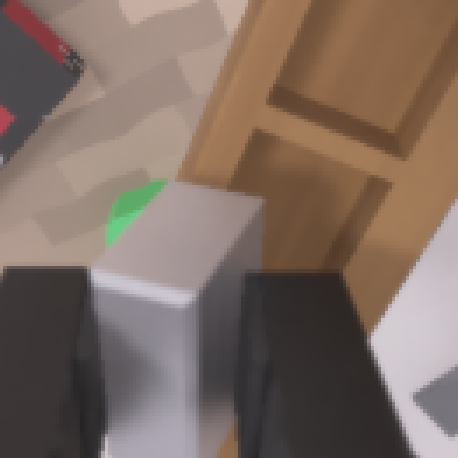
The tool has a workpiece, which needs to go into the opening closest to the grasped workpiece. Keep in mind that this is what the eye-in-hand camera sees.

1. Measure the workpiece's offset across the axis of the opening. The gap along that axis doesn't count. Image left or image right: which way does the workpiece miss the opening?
Image left

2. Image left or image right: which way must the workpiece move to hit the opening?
Image right

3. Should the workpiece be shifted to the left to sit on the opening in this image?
No

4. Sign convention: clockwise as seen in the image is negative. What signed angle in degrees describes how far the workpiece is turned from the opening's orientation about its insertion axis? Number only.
21

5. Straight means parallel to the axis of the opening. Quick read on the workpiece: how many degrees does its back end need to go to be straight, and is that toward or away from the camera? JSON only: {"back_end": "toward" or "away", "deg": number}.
{"back_end": "toward", "deg": 5}

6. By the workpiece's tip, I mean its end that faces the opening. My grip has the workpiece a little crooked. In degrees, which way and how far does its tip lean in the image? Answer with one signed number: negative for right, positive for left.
-21°

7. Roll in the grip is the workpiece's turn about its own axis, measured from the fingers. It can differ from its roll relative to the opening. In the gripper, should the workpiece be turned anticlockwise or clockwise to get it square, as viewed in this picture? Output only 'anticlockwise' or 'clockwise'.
clockwise

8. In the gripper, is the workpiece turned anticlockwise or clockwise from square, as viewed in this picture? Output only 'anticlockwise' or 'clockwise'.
anticlockwise

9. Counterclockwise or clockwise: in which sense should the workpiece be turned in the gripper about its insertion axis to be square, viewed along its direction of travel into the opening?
Clockwise

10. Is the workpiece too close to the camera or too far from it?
Too close

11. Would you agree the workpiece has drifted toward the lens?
Yes
